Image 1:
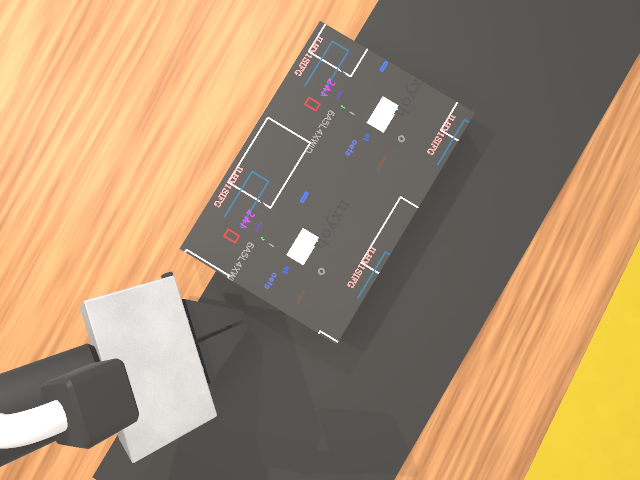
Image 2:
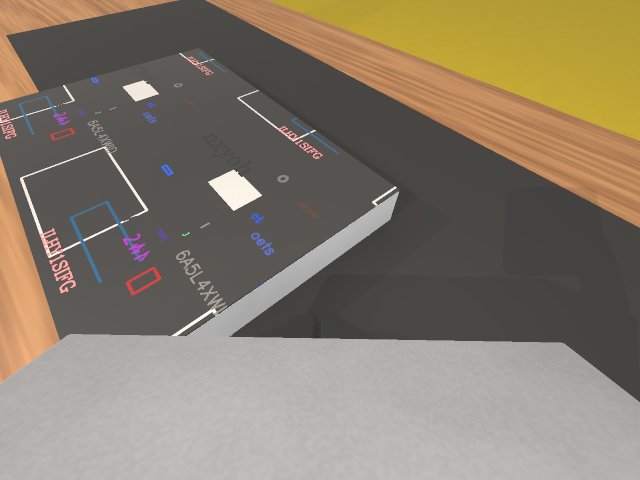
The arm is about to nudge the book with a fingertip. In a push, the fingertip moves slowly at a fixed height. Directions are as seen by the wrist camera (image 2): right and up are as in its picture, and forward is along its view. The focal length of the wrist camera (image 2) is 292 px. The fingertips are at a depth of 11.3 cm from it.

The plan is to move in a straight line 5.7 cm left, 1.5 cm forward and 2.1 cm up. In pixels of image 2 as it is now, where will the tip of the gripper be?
[187, 267]

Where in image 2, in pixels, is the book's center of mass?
[175, 160]

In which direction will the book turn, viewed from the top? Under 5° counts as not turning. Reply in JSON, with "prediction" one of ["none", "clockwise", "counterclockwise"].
{"prediction": "clockwise"}

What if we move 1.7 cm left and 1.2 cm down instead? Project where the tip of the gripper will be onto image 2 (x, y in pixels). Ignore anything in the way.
[274, 357]

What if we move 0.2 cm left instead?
[313, 325]
